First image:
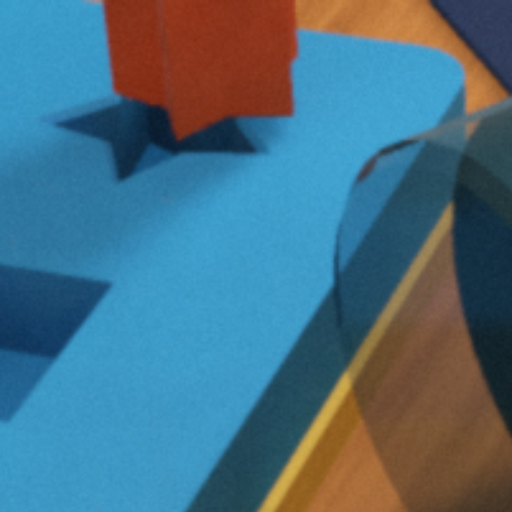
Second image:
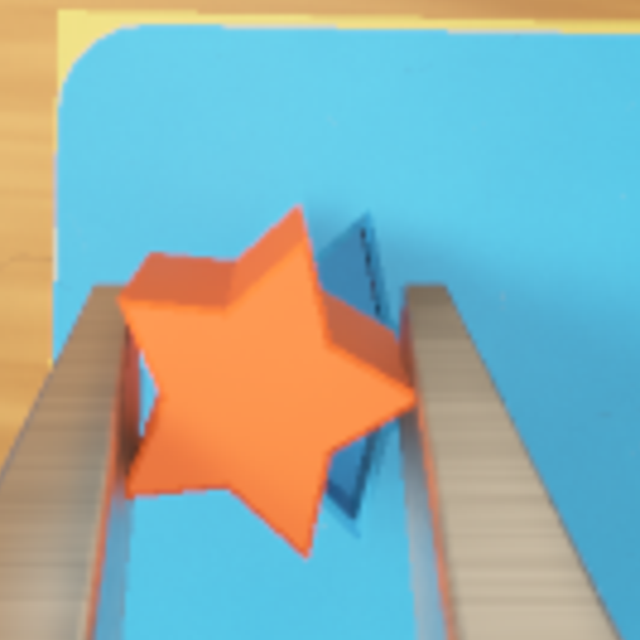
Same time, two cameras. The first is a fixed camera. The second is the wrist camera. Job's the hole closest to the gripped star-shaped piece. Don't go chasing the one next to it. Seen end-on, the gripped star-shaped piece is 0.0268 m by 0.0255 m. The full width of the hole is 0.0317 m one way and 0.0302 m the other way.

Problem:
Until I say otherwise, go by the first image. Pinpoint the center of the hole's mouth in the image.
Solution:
(167, 115)
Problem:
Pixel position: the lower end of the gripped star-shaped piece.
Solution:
(214, 92)
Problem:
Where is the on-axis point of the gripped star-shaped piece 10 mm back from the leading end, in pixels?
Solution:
(208, 27)
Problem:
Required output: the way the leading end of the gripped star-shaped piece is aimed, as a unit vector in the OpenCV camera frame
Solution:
[0.06, 0.76, 0.64]
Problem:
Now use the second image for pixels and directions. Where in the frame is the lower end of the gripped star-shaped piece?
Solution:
(258, 330)
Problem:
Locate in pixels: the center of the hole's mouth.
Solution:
(312, 375)
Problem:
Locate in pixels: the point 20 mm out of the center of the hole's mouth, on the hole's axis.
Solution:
(316, 406)
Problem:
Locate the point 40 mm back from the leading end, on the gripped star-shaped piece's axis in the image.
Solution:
(255, 389)
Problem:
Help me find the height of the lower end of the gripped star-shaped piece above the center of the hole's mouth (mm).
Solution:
1 mm
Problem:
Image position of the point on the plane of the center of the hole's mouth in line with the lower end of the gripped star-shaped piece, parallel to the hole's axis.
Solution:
(258, 328)
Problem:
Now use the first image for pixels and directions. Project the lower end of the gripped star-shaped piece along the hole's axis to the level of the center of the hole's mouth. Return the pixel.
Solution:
(215, 99)
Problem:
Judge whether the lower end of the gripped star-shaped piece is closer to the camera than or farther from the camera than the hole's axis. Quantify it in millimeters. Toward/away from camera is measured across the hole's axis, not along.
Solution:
Farther, 3 mm
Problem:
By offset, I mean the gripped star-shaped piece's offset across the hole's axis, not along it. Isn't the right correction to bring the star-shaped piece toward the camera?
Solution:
Yes
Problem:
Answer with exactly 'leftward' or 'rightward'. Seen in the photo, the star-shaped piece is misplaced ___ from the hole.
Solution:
rightward
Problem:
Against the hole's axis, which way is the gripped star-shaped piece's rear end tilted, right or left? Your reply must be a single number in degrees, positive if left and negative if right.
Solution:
0
